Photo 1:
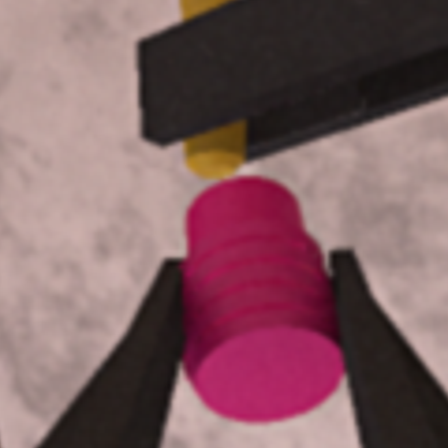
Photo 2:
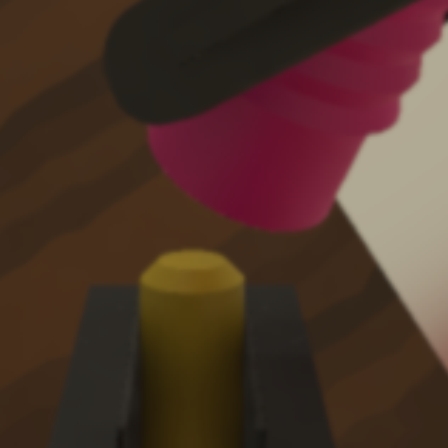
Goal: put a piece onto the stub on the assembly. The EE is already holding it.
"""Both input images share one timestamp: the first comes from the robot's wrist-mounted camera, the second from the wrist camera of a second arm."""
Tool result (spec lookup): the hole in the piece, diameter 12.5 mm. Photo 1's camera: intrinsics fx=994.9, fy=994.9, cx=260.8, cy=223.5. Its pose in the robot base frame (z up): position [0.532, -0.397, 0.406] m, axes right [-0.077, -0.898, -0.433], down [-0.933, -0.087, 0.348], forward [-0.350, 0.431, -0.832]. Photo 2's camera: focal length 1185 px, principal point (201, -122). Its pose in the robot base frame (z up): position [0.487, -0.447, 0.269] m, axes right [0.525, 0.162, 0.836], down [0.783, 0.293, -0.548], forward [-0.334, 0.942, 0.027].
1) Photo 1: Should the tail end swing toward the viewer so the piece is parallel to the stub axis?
No

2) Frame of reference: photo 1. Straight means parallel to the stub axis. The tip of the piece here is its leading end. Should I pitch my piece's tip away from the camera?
No.

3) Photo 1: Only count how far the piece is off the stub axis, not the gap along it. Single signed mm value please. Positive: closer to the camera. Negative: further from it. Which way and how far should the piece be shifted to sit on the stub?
-9.5

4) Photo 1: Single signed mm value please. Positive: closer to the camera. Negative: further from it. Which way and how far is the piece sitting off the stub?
9.5

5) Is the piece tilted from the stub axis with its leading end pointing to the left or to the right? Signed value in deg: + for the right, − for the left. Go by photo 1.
-5

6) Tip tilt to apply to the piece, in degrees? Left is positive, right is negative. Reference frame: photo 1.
-5°

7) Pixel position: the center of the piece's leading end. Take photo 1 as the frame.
(243, 219)

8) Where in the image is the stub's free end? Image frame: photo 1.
(215, 172)

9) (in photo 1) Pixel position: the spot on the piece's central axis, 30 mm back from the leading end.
(265, 347)

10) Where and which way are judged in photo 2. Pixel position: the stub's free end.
(192, 260)

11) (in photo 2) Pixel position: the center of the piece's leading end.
(239, 165)

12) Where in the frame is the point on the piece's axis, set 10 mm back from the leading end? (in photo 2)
(275, 89)

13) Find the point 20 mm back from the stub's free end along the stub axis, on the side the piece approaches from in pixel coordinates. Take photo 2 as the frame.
(192, 85)

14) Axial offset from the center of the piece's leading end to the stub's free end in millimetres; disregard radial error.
12.6 mm

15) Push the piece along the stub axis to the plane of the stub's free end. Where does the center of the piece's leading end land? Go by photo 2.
(239, 284)

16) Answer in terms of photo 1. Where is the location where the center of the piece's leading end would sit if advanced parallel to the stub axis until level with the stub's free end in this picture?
(240, 154)

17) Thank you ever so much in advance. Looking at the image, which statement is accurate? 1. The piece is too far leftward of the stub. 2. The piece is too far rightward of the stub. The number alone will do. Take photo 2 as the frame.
2

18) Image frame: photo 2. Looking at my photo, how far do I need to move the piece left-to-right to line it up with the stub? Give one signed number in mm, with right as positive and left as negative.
-5.2 mm
